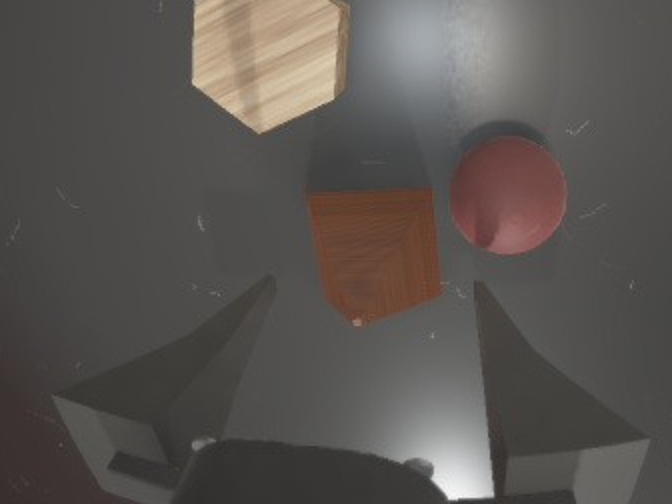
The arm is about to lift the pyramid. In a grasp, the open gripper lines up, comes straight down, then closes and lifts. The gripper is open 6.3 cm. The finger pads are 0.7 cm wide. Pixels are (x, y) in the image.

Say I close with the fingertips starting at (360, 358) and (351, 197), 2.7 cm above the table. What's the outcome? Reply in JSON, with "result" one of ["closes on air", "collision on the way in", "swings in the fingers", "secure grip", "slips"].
{"result": "secure grip"}
